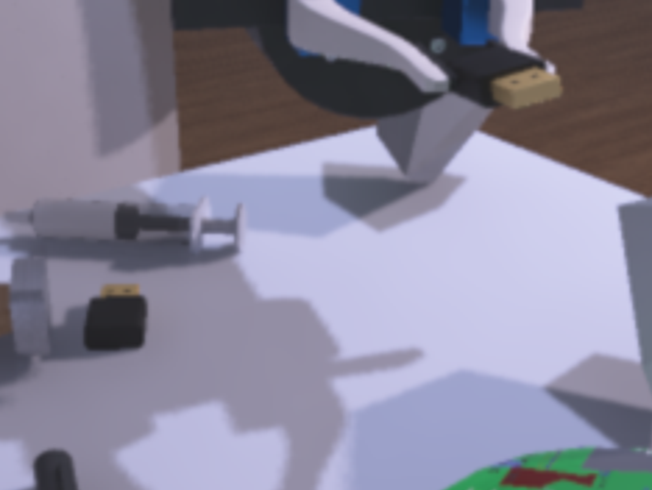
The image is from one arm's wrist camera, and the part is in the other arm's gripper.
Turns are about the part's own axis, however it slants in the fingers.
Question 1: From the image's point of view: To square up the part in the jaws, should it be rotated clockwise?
Yes
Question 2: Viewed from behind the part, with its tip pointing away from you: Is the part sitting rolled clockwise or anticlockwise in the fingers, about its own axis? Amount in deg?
Clockwise, 12°
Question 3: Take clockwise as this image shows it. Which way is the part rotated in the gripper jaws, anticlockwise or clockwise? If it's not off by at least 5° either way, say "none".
Anticlockwise
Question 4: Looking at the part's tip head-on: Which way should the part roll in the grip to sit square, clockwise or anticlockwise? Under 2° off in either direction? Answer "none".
Clockwise
